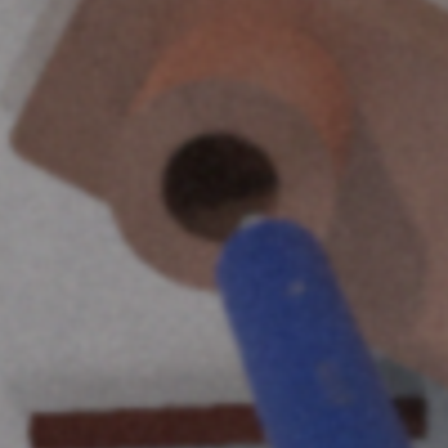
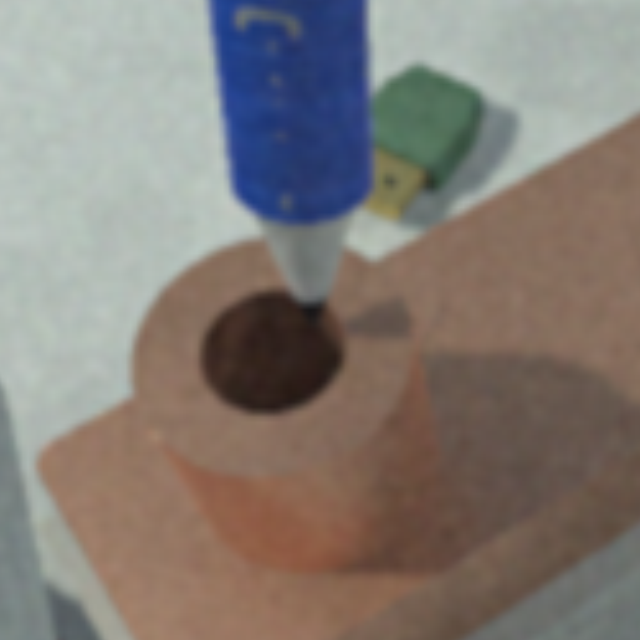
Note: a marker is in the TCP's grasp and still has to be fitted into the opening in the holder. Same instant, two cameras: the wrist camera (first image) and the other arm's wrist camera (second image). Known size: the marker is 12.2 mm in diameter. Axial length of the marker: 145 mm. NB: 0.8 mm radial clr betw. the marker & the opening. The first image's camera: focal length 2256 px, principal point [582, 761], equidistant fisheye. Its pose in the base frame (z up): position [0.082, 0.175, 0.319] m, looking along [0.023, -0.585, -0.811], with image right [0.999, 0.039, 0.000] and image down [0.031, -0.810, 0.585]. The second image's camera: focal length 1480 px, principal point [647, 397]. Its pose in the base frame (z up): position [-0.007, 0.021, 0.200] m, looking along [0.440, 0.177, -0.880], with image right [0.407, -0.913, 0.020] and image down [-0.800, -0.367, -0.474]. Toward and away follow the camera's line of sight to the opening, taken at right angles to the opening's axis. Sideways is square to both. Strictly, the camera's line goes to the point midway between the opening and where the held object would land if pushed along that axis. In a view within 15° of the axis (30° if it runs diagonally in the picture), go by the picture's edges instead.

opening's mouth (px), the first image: [220, 188]
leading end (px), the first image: [250, 215]
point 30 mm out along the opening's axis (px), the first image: [178, 294]
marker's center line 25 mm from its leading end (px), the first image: [282, 298]
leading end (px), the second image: [313, 321]
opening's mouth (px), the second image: [273, 350]
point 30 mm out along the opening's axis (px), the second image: [194, 156]
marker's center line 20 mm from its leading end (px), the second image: [300, 154]
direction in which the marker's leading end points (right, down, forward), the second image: [-0.11, 0.67, 0.73]
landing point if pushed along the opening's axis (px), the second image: [317, 330]
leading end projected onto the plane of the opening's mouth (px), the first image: [252, 210]

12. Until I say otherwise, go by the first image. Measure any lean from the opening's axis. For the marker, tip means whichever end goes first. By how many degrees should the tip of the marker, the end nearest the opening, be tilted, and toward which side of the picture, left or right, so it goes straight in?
14° to the right

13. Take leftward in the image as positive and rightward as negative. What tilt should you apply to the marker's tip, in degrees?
-14°

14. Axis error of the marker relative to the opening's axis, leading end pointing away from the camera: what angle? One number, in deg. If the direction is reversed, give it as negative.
+6

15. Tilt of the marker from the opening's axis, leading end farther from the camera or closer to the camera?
farther

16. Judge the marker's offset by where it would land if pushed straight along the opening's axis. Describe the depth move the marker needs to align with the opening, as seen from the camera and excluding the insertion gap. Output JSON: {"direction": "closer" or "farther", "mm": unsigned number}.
{"direction": "closer", "mm": 1.2}

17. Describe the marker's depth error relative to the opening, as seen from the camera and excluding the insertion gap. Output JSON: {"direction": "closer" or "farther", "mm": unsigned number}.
{"direction": "farther", "mm": 1.2}
